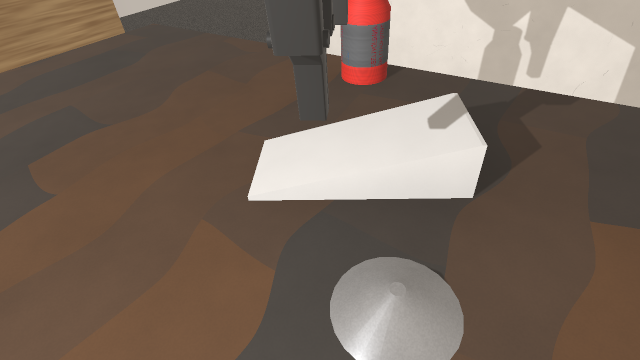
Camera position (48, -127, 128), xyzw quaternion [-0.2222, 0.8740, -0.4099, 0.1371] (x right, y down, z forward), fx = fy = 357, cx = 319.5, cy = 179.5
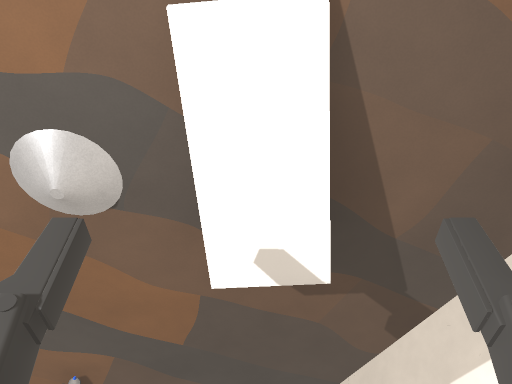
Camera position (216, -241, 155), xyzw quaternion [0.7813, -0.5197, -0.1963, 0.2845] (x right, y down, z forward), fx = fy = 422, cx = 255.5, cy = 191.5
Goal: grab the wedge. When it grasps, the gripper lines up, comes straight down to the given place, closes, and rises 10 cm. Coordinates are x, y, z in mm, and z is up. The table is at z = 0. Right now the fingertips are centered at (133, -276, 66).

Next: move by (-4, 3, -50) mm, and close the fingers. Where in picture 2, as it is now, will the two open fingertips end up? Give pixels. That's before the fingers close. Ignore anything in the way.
(118, 141) and (385, 140)

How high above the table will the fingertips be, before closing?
16 mm

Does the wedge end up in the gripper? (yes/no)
no
